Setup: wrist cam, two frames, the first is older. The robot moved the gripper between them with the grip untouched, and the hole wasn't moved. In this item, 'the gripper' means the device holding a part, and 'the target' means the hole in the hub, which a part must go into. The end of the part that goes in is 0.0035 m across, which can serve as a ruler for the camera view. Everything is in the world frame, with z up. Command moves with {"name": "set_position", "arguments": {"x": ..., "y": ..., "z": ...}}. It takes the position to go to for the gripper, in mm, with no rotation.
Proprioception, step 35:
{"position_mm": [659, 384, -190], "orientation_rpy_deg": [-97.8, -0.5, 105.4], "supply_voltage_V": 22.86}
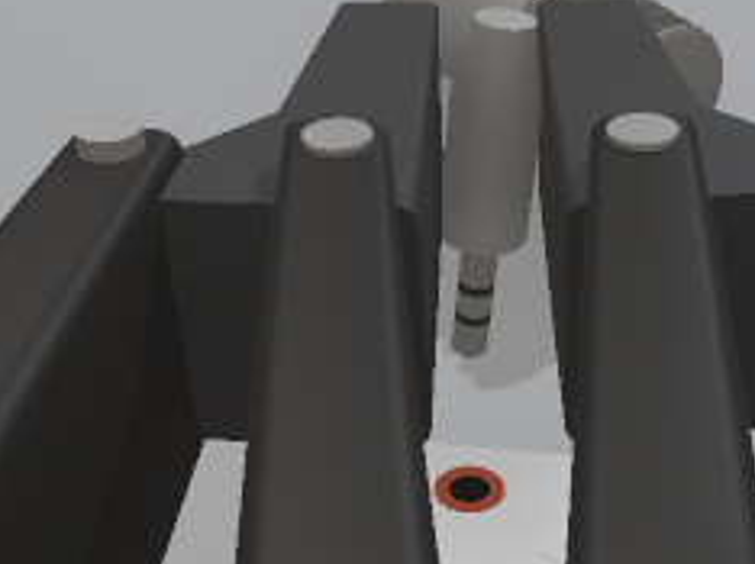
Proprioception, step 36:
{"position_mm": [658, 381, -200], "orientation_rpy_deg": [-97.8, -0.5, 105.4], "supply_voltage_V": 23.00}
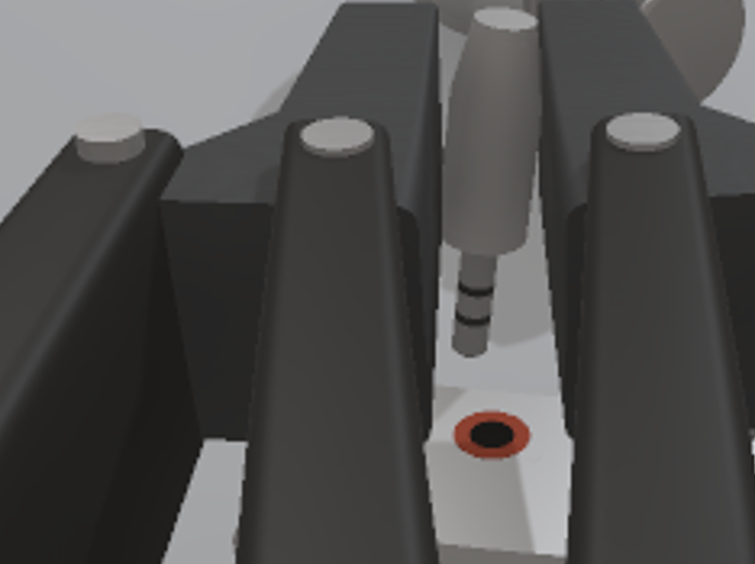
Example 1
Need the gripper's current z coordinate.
-200
